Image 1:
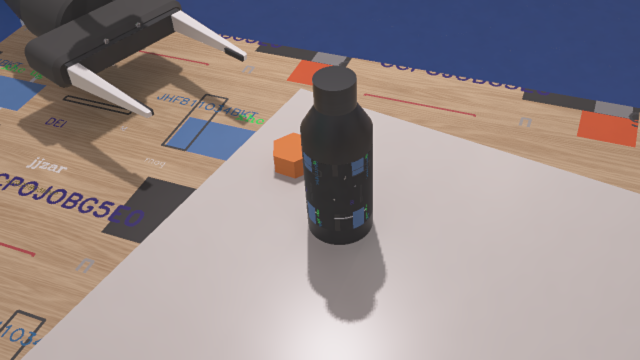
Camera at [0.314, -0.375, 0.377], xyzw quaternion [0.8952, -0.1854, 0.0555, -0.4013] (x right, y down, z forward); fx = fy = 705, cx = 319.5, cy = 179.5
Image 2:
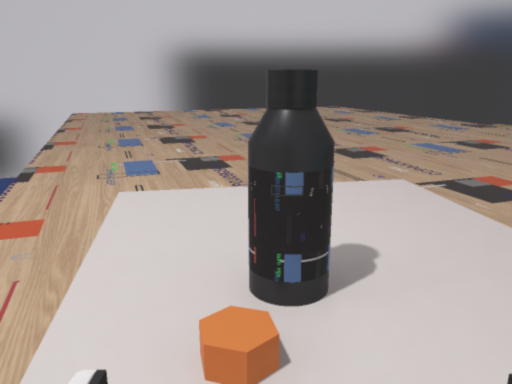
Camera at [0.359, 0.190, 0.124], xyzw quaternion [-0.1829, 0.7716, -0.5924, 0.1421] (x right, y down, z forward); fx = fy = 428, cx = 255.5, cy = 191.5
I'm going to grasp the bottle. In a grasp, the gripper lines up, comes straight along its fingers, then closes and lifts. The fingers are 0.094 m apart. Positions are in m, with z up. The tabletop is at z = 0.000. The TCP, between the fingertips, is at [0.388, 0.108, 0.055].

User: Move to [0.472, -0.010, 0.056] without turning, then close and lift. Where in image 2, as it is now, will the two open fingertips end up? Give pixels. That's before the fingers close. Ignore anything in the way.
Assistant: [154, 204] and [322, 204]

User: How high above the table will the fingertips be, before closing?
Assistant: 0.056 m

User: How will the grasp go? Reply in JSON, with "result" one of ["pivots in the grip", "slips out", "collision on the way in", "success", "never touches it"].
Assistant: {"result": "collision on the way in"}

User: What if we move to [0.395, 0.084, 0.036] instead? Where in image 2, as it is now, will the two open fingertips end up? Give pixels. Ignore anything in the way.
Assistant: [155, 376] and [465, 379]

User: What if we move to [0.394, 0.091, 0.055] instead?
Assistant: [136, 334] and [479, 336]
